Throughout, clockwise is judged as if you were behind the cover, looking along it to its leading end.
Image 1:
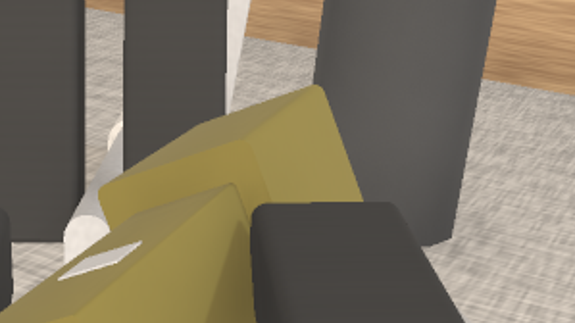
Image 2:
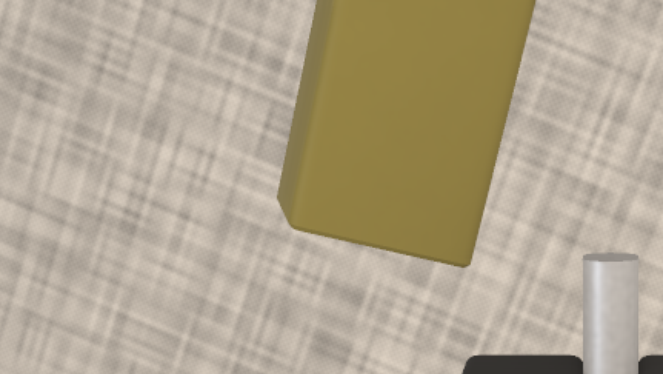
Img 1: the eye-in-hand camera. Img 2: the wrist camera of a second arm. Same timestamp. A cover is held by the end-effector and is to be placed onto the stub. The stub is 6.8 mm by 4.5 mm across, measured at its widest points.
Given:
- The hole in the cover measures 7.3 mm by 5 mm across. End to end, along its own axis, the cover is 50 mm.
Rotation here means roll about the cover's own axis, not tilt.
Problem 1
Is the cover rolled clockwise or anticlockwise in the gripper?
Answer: anticlockwise
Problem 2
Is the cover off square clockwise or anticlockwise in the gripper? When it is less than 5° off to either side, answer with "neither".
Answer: anticlockwise
